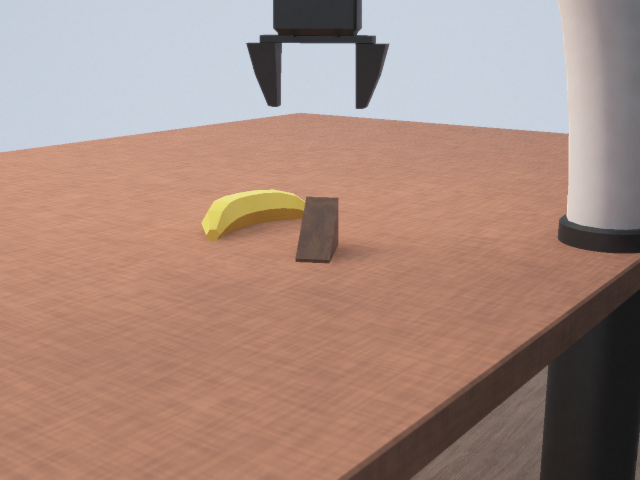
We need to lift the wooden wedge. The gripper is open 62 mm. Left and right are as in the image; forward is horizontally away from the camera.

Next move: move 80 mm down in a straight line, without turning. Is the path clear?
Yes
